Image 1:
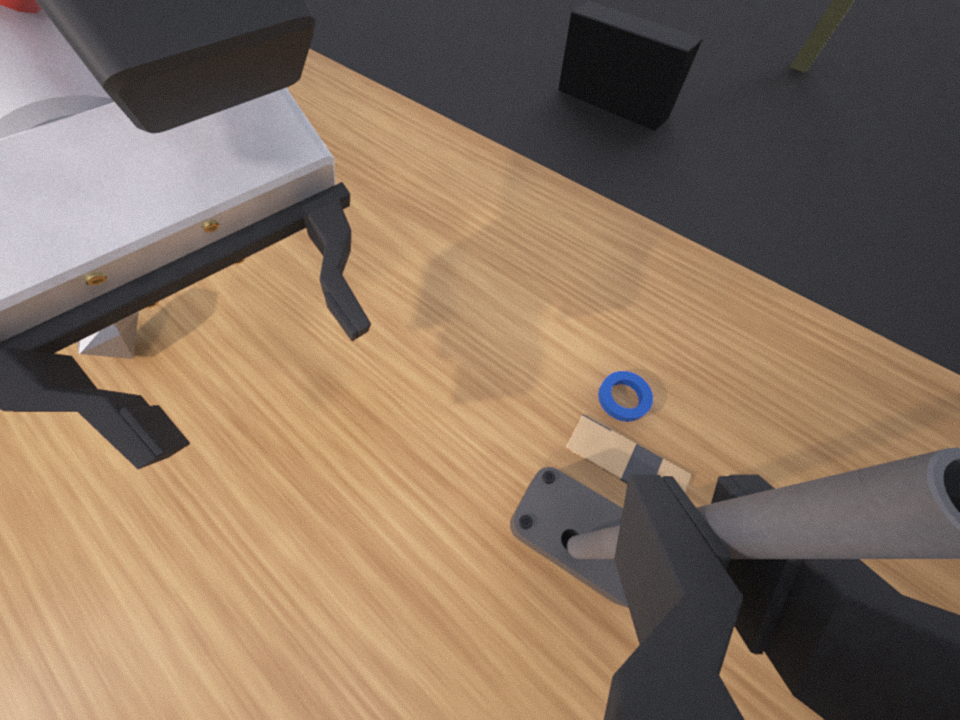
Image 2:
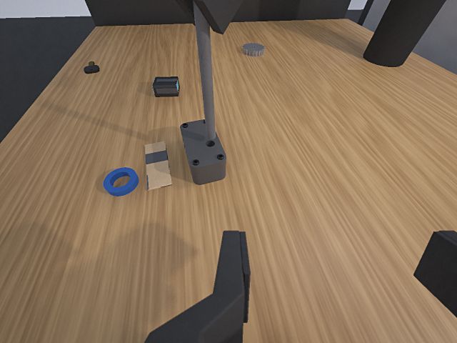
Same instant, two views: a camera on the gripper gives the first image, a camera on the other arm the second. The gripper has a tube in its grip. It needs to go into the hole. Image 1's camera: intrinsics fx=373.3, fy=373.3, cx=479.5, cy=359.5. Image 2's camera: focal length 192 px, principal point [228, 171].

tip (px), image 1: [577, 547]
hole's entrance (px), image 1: [571, 539]
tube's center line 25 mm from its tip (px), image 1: [595, 545]
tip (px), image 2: [211, 136]
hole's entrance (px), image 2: [210, 143]
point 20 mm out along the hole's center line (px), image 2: [208, 126]
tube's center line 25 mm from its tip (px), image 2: [209, 112]
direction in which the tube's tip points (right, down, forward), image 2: [-0.01, 0.63, 0.78]
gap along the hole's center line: 6.2 mm
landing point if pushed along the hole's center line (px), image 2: [211, 141]
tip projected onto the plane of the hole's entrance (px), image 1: [574, 547]
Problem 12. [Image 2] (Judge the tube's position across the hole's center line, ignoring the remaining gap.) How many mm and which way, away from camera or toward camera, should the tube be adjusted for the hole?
2.7 mm toward the camera.
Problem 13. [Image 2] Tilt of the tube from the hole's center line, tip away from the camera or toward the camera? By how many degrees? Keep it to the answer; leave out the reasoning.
0 degrees
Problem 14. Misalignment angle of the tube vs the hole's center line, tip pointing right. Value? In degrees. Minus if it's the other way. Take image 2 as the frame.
0
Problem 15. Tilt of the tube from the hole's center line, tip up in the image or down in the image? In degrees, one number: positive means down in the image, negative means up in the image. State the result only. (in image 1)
0
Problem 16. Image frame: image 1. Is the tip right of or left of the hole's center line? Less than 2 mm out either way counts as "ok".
ok
